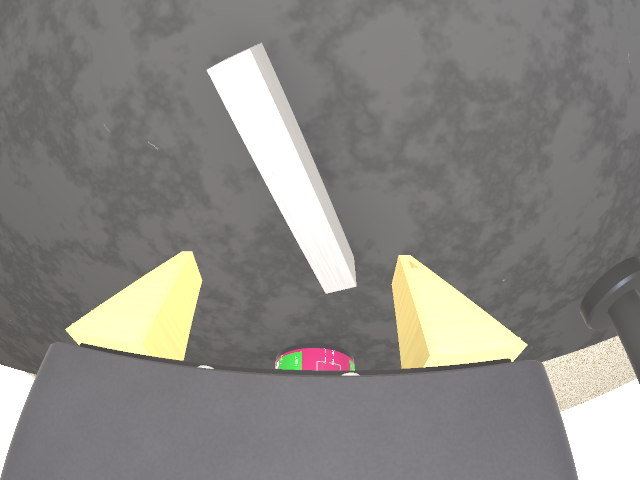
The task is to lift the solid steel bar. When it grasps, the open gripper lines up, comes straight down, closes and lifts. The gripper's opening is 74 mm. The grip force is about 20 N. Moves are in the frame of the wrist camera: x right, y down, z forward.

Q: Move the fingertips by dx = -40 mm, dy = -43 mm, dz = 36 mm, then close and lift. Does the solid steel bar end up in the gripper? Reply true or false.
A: false

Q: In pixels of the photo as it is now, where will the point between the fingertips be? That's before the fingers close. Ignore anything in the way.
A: [219, 173]

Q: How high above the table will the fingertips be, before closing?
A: 8 mm
